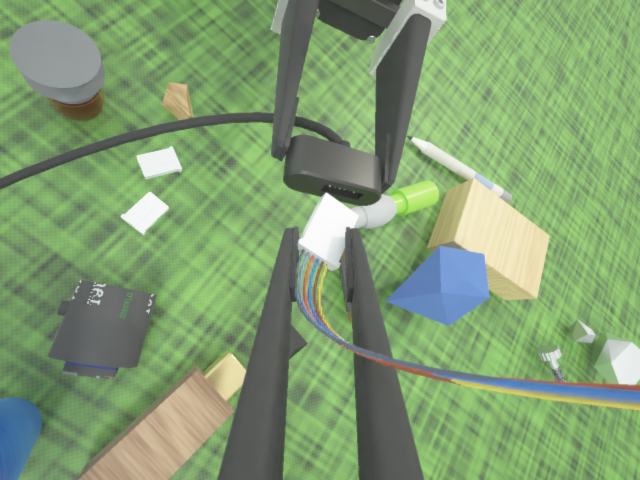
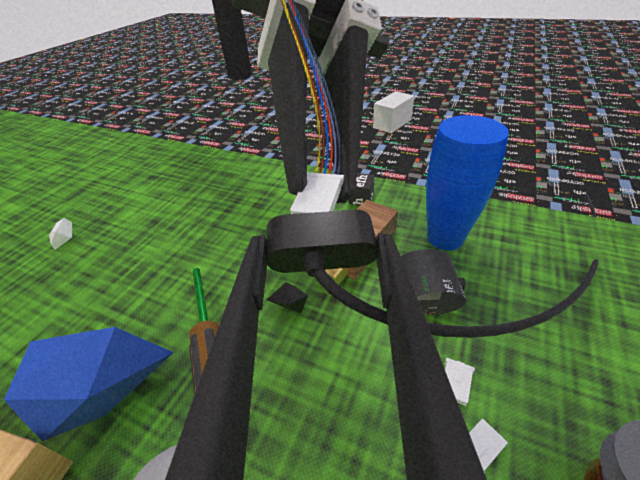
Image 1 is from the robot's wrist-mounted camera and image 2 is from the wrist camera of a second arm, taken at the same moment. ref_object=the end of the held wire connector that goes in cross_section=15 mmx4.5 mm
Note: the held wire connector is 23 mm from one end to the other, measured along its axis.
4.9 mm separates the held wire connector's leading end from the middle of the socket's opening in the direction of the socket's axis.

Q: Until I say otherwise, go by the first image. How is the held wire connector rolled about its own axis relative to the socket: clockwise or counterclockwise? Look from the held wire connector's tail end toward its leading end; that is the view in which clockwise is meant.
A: Clockwise

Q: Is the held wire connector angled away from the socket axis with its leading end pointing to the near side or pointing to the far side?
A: Far side

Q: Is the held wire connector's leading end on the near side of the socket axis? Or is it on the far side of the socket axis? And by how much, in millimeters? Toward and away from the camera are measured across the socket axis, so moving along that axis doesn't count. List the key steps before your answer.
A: The first image: leading end at [339, 206], socket at [342, 192]
The second image: leading end at [309, 216], socket at [310, 223]
Let g be the gap along the axis, d the offset away from the first image's camera, and s the offset to the right in the first image
s ≈ -0.7 mm
In the first image it looks 5.0 mm out along the axis: 0.86 g + 0.5 d = 5.0
In the second image it looks 2.5 mm out along the axis: 0.74 g - 0.61 d + 0.28 s = 2.5
Solving: g = 4.9 mm, d = 1.5 mm
Final answer: 1.5 mm to the far side

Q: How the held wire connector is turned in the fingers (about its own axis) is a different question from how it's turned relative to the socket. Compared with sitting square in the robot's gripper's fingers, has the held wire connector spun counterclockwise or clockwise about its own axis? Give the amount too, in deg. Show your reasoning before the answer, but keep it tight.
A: Across its leading end, its midline runs from [323, 194] to [355, 217]
Square in the fingers, that would run from [321, 199] to [358, 212]
So it's rolled about 29° clockwise
Final answer: 29° clockwise

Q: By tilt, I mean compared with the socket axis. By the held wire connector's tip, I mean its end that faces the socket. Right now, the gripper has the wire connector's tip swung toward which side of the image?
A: Right

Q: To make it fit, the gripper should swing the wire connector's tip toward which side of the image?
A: Left

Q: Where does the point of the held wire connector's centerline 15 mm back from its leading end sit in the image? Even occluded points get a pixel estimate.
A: [324, 238]

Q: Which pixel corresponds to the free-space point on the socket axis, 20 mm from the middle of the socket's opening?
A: [340, 242]

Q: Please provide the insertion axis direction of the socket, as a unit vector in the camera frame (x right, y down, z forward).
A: [0.06, -0.92, 0.38]

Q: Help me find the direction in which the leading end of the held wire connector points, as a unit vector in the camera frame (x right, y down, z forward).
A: [0.38, -0.80, 0.46]

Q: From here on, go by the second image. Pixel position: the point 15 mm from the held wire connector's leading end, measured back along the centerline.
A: [319, 191]

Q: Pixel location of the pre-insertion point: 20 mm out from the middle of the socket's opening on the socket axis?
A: [306, 186]

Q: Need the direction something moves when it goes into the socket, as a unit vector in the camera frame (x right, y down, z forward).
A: [0.09, 0.77, -0.64]

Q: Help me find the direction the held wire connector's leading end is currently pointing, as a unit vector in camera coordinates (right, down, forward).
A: [-0.27, 0.74, -0.62]

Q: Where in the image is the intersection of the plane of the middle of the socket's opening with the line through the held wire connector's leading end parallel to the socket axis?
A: [310, 226]

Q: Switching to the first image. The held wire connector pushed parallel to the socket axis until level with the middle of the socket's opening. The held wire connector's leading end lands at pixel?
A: [340, 194]
